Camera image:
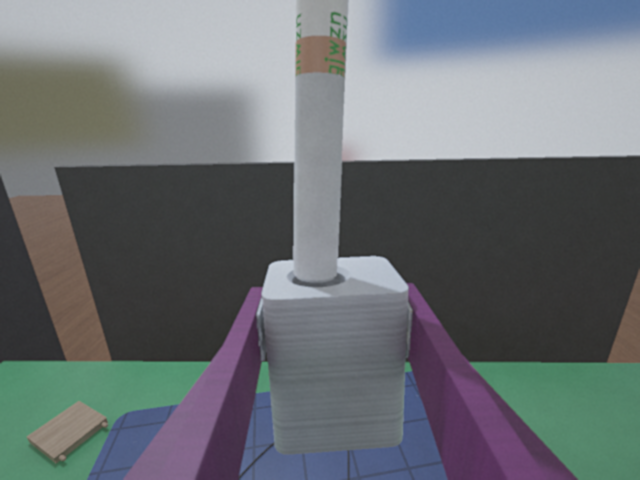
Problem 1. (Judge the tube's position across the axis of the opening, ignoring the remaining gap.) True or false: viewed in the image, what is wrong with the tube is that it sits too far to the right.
False
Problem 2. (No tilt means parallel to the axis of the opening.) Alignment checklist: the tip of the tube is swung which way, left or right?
left
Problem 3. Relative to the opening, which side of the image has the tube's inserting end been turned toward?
Left
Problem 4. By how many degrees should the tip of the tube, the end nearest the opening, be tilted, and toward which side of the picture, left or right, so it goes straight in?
3.5° to the right
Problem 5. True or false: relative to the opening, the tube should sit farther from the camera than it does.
True
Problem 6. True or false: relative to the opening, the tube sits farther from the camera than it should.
False
